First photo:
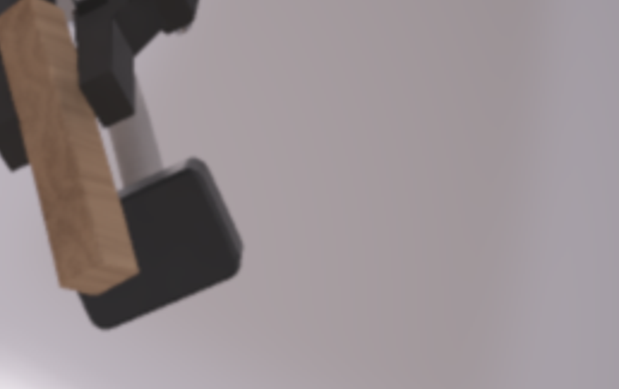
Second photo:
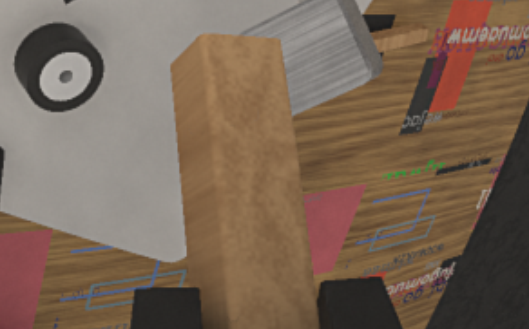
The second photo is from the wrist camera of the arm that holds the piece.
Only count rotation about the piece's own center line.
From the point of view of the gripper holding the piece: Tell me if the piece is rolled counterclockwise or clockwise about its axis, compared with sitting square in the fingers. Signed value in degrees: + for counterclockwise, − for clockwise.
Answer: -20
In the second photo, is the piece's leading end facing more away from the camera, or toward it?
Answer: Away
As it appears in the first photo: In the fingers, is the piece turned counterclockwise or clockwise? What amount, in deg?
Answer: Counterclockwise, 20 degrees
